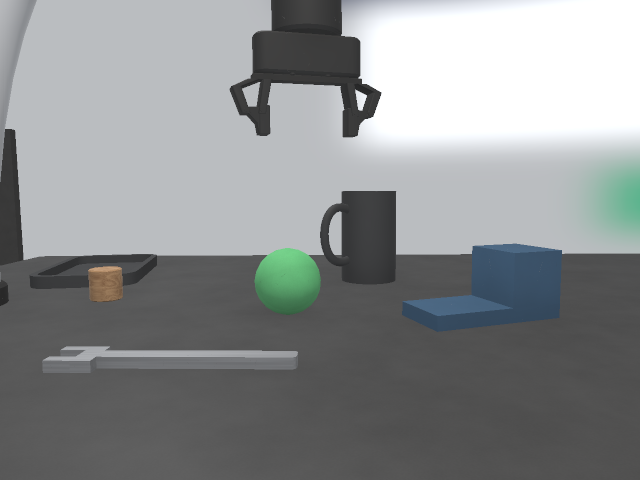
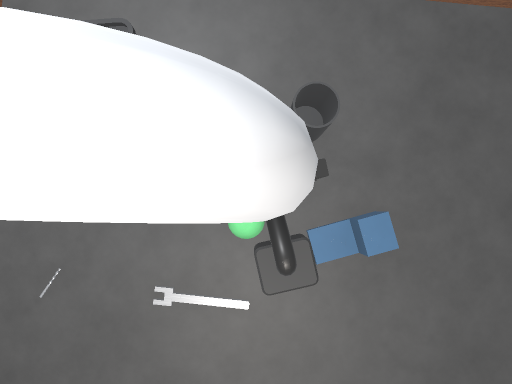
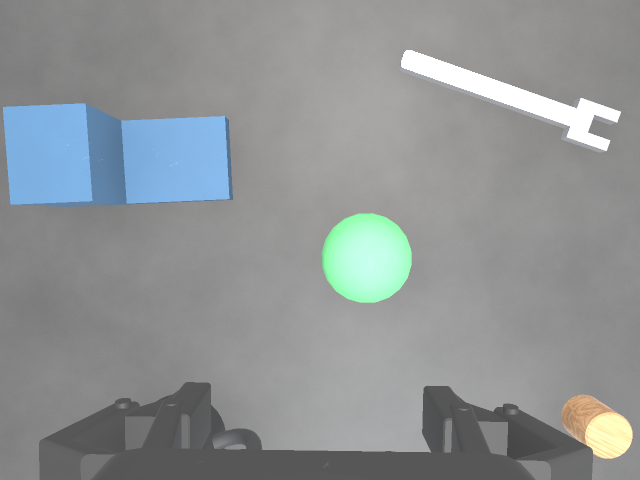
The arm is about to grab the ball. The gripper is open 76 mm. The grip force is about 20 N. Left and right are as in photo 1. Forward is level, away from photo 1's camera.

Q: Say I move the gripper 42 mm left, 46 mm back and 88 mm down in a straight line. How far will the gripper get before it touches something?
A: All the way
